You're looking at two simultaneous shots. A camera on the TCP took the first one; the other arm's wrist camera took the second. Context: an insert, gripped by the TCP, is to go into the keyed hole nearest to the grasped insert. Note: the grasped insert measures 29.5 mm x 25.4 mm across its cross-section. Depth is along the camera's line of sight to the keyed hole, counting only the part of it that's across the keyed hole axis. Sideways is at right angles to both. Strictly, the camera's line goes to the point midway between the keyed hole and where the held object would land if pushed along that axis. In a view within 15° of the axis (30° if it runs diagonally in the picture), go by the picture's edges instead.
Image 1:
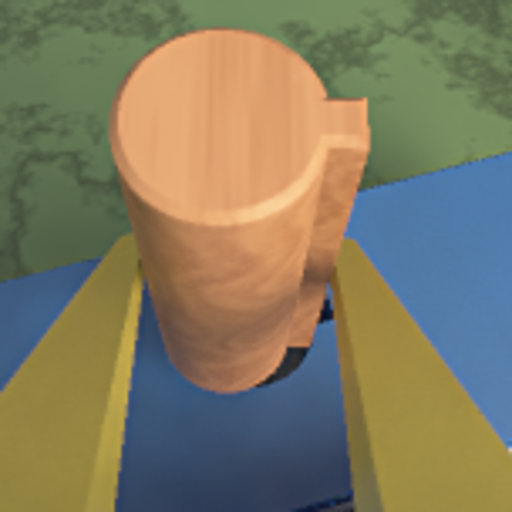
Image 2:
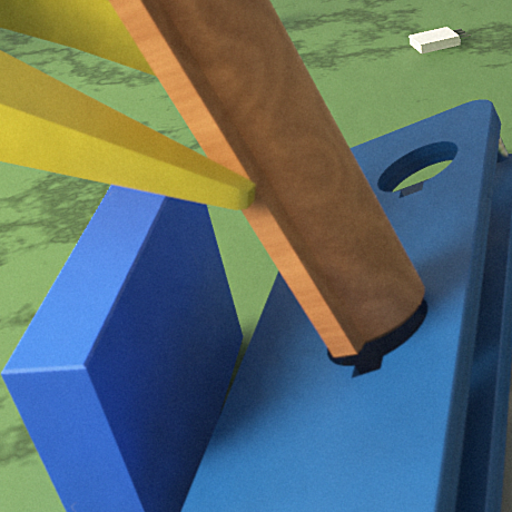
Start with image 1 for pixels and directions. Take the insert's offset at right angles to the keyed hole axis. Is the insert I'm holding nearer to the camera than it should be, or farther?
It's nearer than it should be.

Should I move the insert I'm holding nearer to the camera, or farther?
I should move it farther.

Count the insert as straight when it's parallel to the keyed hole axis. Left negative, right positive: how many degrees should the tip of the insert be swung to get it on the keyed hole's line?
-2°

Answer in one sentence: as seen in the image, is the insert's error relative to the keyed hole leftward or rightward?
Its error is leftward.

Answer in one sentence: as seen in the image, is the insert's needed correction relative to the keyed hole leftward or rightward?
Its needed correction is rightward.

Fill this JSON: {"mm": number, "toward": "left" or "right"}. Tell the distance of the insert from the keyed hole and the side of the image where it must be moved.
{"mm": 5, "toward": "right"}

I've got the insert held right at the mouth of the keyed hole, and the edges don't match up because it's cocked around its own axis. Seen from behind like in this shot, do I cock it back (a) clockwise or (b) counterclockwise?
b
